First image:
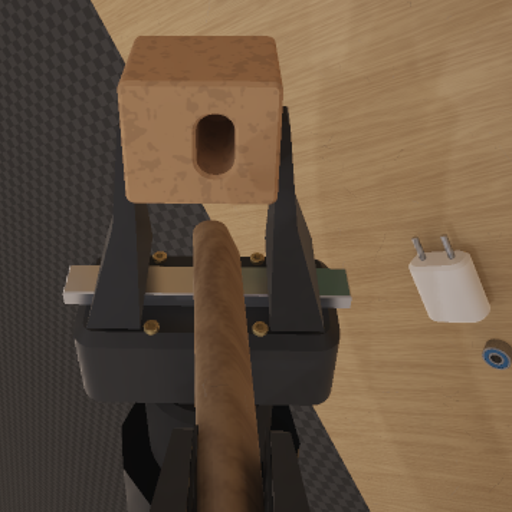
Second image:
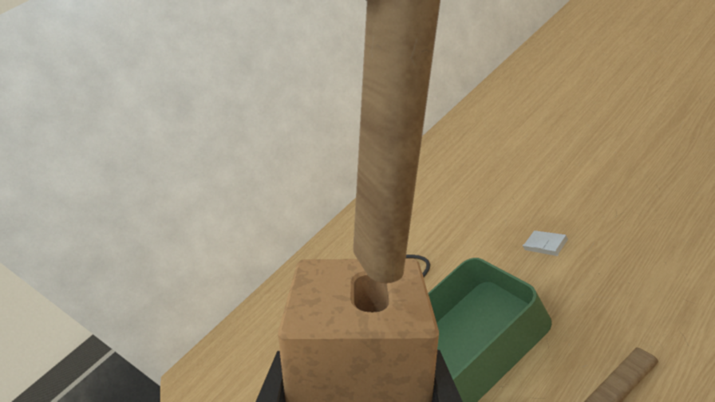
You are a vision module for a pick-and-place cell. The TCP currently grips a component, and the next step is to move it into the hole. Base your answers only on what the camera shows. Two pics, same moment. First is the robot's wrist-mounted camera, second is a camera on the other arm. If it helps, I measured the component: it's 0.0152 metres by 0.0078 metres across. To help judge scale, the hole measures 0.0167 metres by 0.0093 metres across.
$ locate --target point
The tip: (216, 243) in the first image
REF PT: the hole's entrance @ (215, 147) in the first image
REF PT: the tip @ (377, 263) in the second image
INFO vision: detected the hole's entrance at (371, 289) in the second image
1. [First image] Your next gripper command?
Swing the component's tail end 3 deg left and 4 deg toward the camera, pivoting on its tip. Roll it 21 deg clockwise, as seen from its tail end. Move the component 1.1 mm left and 14.7 mm toward the camera. Then slide it straight in.
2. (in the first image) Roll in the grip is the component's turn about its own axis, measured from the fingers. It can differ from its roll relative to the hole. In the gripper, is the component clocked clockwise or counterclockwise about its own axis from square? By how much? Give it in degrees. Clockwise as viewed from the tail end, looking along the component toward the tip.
Counterclockwise, 21 deg
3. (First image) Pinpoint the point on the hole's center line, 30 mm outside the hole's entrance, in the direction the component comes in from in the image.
(212, 221)
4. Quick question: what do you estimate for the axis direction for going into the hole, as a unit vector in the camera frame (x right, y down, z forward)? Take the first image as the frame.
[0.03, -0.50, 0.87]
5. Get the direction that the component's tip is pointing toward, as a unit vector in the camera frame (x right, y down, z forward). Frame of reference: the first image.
[-0.03, -0.55, 0.83]
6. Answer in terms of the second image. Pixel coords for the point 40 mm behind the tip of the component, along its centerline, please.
(395, 66)
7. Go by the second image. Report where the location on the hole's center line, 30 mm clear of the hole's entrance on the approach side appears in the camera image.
(372, 186)
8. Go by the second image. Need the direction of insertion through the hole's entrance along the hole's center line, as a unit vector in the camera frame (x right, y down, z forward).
[0.01, 0.92, 0.39]
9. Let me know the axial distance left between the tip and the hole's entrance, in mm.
17.9 mm
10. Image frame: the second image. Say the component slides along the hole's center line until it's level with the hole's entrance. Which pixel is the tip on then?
(375, 328)
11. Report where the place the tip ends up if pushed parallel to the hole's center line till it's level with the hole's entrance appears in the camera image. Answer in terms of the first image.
(217, 198)
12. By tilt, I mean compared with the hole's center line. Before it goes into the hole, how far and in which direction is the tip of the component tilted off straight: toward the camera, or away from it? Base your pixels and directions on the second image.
4° away from the camera
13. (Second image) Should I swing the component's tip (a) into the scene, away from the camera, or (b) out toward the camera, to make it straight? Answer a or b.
b
